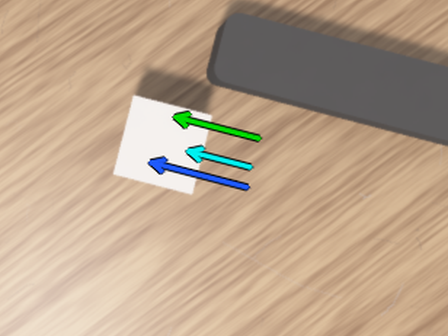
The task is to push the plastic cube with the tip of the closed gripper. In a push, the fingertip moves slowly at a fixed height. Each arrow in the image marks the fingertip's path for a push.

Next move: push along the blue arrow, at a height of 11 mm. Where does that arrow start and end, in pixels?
From [246, 187] to [151, 162]

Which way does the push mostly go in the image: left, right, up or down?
left

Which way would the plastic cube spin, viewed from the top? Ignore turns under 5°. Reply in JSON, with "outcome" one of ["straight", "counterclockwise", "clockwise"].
{"outcome": "clockwise"}
